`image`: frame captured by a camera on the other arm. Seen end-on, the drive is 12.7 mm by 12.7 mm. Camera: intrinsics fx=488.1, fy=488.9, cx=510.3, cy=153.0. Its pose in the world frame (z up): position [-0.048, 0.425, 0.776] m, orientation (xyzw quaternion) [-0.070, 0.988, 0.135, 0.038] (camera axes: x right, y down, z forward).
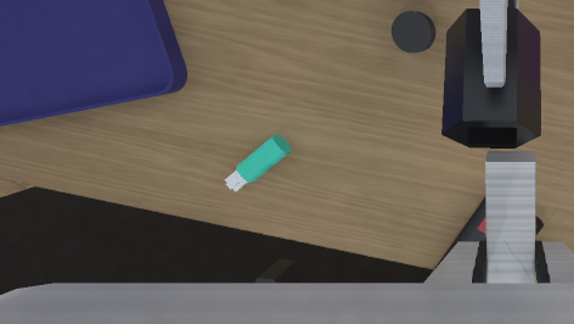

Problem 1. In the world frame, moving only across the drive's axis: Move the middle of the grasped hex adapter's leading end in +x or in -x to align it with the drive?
-x
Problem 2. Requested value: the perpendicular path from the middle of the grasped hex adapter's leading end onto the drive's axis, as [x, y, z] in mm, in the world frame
[-4.9, -0.6, -0.8]
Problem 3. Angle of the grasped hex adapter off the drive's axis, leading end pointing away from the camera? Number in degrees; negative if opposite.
-29
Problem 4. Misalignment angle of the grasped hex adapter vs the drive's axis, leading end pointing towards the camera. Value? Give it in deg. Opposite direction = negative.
29
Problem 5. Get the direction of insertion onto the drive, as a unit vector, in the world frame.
[-0.13, 0.99, 0.05]
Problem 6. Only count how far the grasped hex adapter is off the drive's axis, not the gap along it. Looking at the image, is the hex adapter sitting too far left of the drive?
Yes
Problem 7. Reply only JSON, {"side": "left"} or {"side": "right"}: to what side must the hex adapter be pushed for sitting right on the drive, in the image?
{"side": "right"}
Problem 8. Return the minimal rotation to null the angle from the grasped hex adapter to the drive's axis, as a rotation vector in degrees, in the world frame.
[-29, -4, -2]
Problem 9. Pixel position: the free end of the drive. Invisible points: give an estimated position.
(510, 156)
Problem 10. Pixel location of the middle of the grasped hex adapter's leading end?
(491, 135)
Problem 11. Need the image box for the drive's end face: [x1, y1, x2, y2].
[485, 151, 536, 161]
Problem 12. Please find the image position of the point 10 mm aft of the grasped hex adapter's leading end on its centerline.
(492, 99)
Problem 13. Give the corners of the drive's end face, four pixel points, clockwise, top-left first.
(487, 151), (534, 151), (536, 161), (485, 161)
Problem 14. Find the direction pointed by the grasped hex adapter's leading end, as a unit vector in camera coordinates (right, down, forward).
[-0.01, 0.96, -0.29]
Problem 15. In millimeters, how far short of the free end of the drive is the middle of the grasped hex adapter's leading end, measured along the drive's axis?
5.4 mm
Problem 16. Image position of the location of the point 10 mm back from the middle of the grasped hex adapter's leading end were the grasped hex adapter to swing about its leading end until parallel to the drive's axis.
(491, 96)
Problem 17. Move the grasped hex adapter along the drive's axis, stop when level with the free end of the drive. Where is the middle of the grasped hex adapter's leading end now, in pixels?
(491, 156)
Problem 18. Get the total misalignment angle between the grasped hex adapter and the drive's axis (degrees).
29
